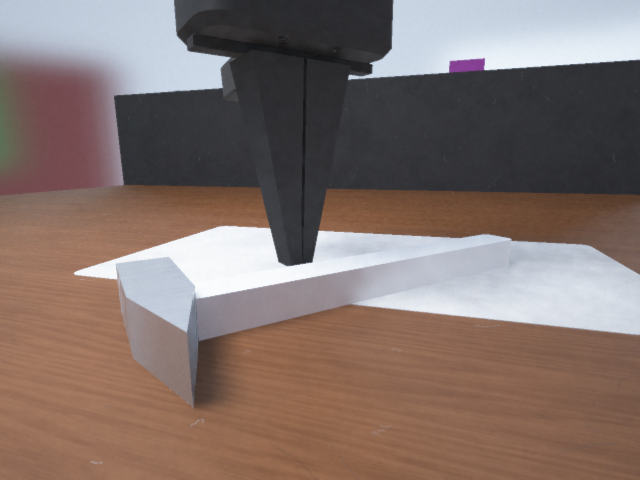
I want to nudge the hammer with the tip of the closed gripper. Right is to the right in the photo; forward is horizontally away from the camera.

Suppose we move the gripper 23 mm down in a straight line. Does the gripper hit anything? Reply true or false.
true
